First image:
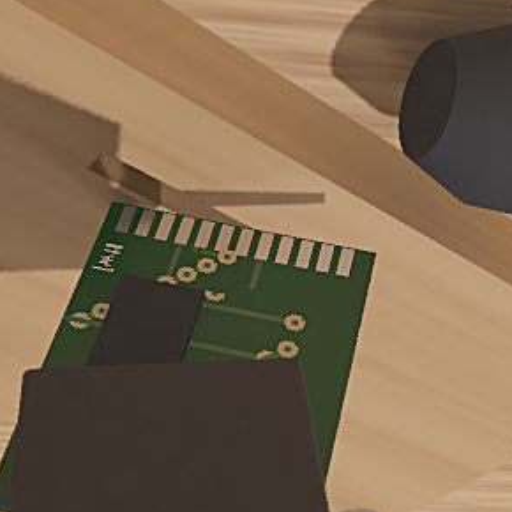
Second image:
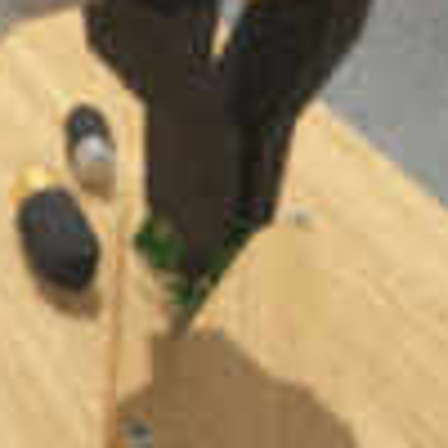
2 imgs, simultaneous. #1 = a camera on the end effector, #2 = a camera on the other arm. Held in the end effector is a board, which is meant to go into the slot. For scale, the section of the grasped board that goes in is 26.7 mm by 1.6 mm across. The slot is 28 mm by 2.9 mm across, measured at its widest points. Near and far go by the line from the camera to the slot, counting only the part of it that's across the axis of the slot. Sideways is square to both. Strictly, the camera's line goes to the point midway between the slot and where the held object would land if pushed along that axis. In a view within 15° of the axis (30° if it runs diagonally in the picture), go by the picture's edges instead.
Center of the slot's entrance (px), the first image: x=208, y=220
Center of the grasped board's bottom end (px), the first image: x=242, y=230
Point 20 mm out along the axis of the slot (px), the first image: x=218, y=383
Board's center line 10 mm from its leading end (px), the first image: x=218, y=305
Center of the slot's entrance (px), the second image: x=169, y=304
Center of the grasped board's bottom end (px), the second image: x=157, y=285
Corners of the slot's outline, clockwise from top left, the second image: x=164, y=273, x=175, y=276, x=175, y=338, x=163, y=335
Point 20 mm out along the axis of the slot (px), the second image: x=194, y=236
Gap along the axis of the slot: 4.0 mm
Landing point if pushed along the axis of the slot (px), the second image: x=153, y=298
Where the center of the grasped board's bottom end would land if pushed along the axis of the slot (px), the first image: x=240, y=200
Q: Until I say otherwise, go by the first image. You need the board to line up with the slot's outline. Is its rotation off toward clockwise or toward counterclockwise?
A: It's off toward counterclockwise.
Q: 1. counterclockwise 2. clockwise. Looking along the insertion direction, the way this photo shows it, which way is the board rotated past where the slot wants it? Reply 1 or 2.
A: 1
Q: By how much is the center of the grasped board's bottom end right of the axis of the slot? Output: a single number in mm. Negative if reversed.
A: +3.4
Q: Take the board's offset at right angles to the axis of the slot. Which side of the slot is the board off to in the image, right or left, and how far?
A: Right, 3.4 mm
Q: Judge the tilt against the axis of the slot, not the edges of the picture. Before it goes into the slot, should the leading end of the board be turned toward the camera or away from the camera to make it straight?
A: toward
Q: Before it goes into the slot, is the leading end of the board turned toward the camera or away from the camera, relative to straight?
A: away
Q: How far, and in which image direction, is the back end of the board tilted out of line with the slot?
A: 17° to the left
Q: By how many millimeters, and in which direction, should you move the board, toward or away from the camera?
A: 2.7 mm away from the camera
